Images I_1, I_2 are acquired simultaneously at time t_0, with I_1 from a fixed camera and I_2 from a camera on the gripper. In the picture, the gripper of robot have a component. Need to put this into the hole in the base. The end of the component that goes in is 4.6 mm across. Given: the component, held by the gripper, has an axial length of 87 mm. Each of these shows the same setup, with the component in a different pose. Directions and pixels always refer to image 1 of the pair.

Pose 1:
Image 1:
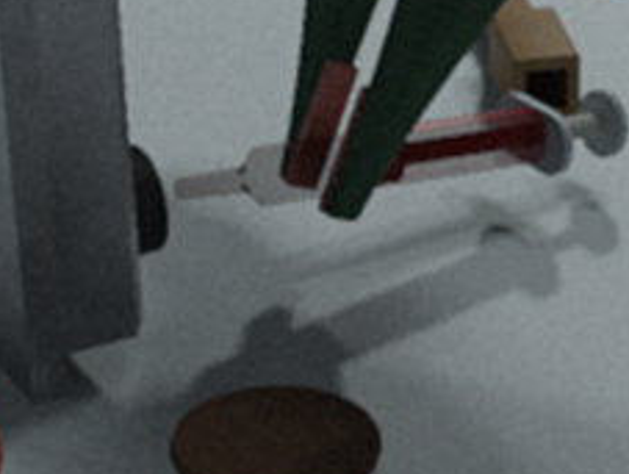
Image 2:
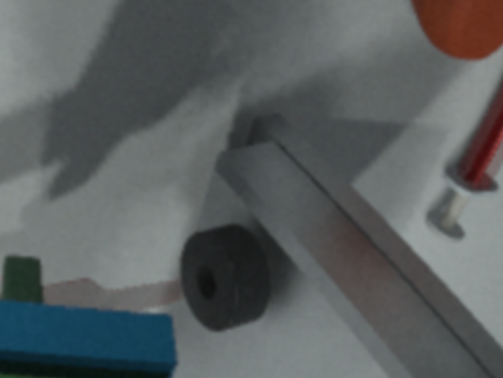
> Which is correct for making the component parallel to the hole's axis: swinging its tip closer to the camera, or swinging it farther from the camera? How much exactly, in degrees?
8° farther
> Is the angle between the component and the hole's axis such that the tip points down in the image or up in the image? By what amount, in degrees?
5° up
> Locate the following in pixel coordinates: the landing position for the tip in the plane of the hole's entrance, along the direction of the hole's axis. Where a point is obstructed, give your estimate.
[147, 197]
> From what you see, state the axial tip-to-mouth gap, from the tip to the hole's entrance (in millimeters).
5.8

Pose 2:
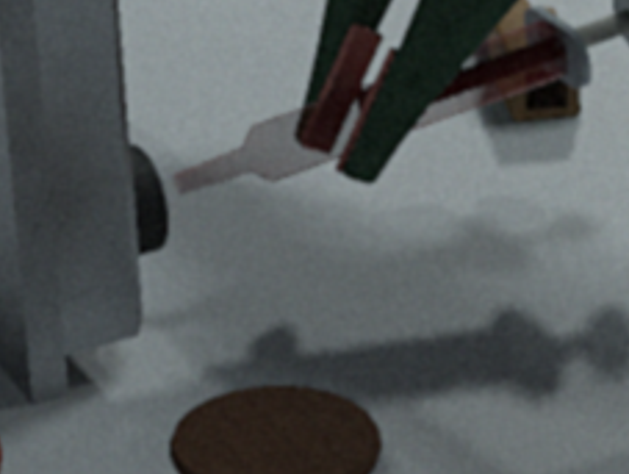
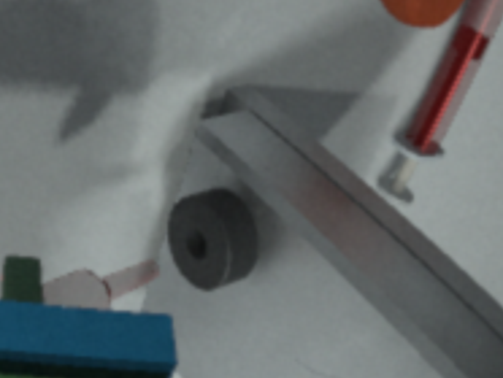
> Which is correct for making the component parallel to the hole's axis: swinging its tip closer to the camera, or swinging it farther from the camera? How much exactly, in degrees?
6° closer
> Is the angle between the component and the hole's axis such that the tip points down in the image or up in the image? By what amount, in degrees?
6° down
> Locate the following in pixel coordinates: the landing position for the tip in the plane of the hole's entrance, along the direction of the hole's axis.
[135, 195]
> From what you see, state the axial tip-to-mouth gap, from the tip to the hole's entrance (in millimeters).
7.6

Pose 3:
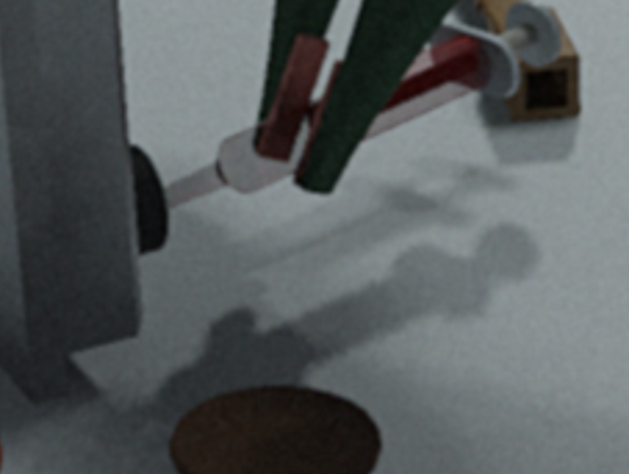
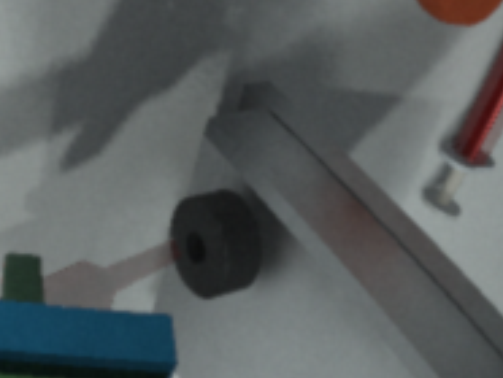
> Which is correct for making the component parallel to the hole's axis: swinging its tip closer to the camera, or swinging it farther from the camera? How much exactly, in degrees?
13° farther
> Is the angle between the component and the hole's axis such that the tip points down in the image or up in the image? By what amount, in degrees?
9° down
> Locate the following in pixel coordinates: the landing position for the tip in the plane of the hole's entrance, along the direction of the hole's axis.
[147, 203]
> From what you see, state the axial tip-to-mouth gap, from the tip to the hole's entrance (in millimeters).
3.5

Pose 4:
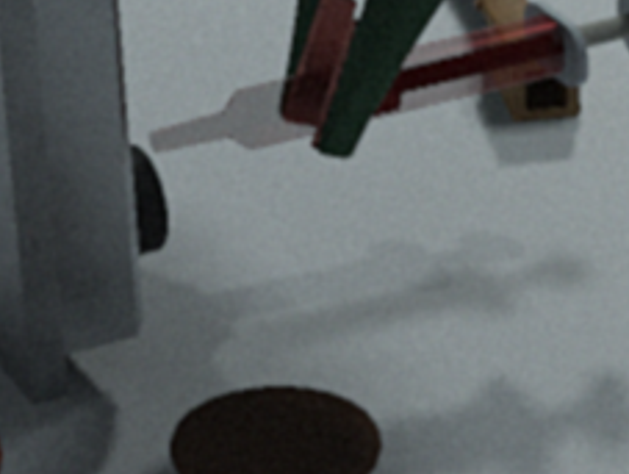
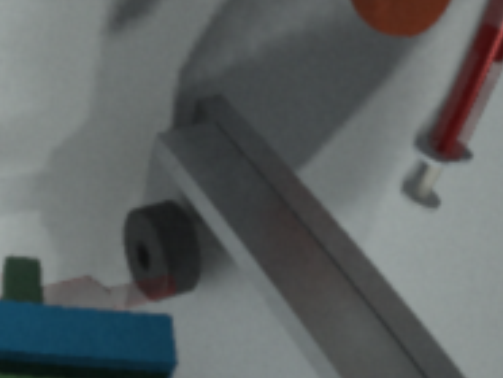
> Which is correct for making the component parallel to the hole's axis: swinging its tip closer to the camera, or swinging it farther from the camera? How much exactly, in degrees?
5° closer
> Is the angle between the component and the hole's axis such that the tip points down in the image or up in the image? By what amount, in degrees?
0°
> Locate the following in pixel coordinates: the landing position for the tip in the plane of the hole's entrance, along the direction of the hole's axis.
[150, 143]
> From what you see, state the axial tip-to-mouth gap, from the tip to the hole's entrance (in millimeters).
0.3
